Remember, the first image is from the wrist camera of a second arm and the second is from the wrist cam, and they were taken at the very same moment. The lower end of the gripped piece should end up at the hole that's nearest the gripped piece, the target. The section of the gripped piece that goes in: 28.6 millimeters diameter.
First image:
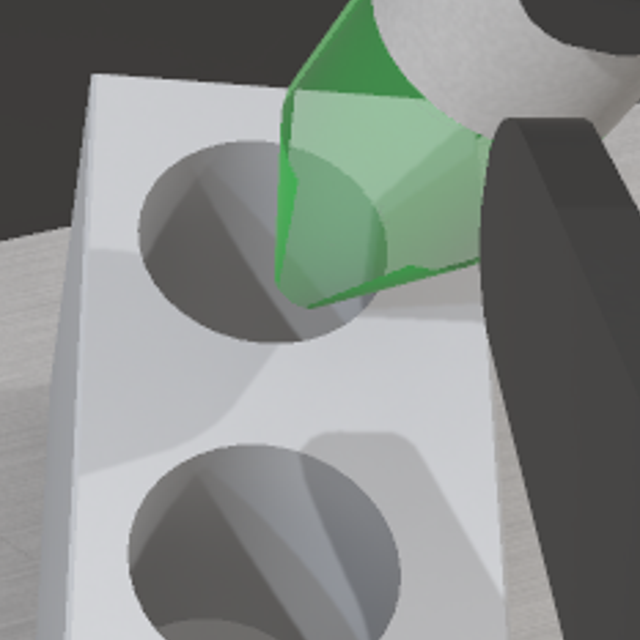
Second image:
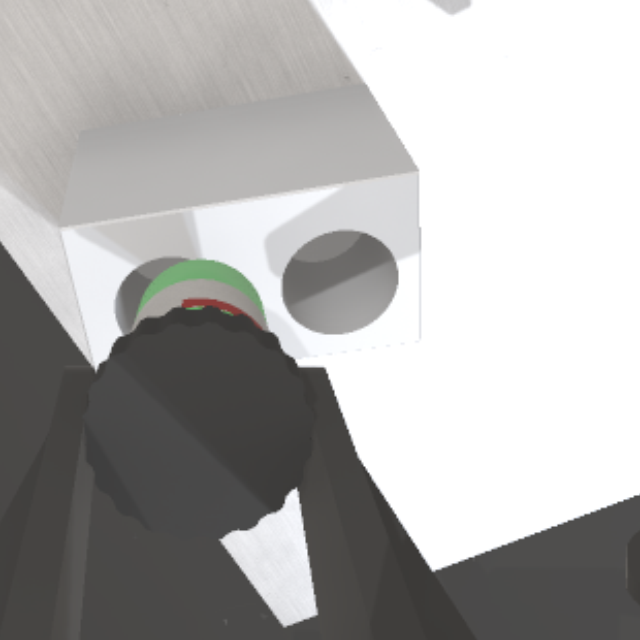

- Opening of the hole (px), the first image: [262, 239]
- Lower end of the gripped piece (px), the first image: [302, 281]
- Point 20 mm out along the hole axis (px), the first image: [288, 135]
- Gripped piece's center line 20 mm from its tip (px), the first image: [380, 185]
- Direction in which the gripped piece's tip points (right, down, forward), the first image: [-0.31, 0.54, 0.79]
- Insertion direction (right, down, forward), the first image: [-0.04, 0.58, 0.81]
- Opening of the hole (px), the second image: [171, 309]
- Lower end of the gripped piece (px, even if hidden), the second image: [201, 297]
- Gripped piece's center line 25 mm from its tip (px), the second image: [201, 322]
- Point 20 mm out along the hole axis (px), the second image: [172, 349]
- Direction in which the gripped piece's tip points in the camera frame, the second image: [0.04, -0.34, 0.94]
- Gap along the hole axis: 4 mm
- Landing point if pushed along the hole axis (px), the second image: [201, 290]
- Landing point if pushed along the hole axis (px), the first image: [298, 299]

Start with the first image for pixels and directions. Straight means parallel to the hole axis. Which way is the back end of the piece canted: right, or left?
It's canted right.

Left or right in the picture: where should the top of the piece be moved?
Left

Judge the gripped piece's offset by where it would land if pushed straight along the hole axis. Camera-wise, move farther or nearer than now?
Farther

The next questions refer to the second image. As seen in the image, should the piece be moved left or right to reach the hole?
Left
